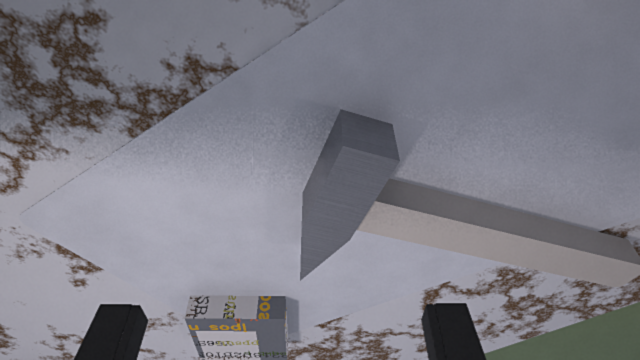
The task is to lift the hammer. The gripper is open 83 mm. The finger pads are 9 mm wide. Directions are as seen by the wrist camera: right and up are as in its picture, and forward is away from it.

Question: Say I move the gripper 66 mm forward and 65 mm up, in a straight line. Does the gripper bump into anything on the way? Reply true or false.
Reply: false
